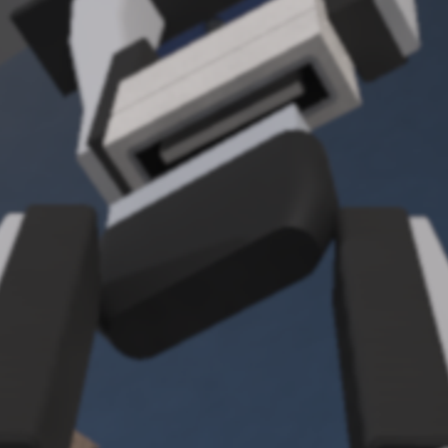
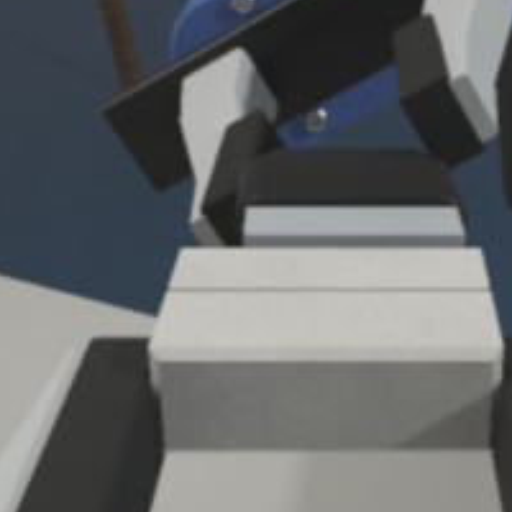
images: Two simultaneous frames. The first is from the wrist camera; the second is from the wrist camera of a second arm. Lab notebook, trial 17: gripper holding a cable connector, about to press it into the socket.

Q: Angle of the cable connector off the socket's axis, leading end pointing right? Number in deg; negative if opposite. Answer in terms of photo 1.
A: -2
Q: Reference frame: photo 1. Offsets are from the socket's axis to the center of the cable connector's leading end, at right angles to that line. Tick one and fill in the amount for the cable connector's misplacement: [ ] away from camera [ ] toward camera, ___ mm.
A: Away from camera, 1.3 mm
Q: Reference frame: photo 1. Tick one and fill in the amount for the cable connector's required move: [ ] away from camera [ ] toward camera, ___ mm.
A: Toward camera, 1.3 mm
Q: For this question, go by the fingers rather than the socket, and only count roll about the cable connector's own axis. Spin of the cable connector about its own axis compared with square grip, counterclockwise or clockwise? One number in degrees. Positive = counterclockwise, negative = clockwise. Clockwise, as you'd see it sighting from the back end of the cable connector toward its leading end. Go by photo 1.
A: 31
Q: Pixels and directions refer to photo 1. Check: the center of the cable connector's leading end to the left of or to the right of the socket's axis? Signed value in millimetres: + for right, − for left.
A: -2.3
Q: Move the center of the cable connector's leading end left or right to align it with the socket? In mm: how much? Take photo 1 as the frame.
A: 2.3 mm right
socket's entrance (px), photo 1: (230, 125)
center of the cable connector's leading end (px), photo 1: (211, 171)
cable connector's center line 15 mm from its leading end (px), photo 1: (212, 226)
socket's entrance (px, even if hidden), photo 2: (331, 295)
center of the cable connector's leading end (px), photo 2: (354, 253)
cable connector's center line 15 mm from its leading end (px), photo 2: (349, 207)
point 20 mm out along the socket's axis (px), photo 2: (334, 227)
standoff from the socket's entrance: 11.6 mm
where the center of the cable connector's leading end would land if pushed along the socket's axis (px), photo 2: (354, 294)
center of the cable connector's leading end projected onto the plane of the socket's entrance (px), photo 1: (213, 133)
